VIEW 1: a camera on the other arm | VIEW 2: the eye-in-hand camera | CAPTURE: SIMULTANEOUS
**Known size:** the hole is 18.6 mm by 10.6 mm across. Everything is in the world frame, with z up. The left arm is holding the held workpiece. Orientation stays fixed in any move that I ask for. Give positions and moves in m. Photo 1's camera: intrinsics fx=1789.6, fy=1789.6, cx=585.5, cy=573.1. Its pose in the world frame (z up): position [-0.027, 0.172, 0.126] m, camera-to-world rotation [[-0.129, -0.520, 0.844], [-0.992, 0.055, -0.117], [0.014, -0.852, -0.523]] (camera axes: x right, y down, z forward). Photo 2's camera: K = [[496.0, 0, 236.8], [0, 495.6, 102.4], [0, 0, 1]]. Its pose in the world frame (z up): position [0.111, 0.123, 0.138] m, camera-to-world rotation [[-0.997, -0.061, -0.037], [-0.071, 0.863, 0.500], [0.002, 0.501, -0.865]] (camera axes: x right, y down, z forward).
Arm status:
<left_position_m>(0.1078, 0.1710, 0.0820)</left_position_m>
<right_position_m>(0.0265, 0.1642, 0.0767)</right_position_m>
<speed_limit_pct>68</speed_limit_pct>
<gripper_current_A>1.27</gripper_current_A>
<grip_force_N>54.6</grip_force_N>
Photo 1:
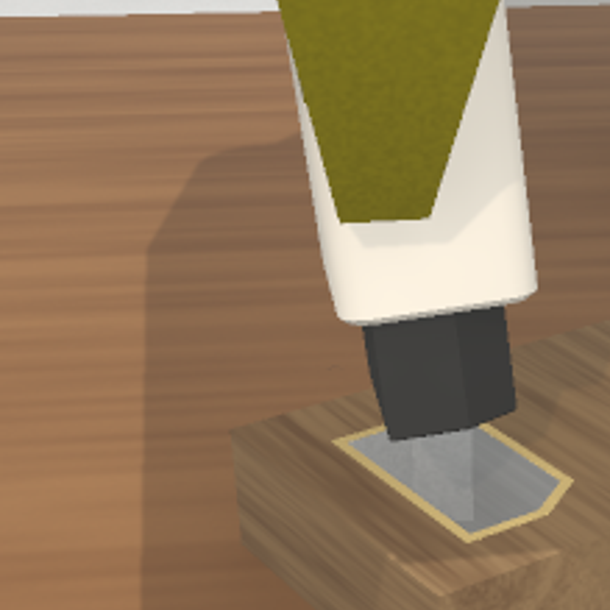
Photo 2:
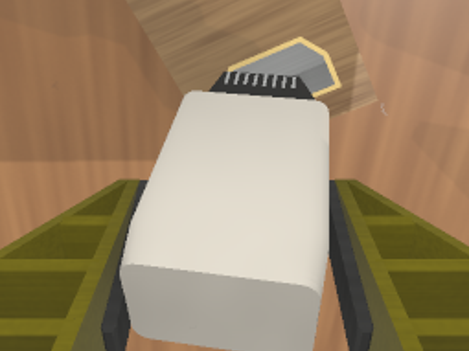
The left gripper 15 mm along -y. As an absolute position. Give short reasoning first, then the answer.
Now at (0.1078, 0.1710, 0.0820)
Move by (0.0000, -0.0150, 0.0000)
x: 0.1078 + 0.0000 = 0.1078
y: 0.1710 - 0.0150 = 0.1560
z: 0.0820 + 0.0000 = 0.0820
Final answer: (0.1078, 0.1560, 0.0820)
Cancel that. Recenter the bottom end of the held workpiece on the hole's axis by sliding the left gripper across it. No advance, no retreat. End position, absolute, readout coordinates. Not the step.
(0.1047, 0.1698, 0.0820)
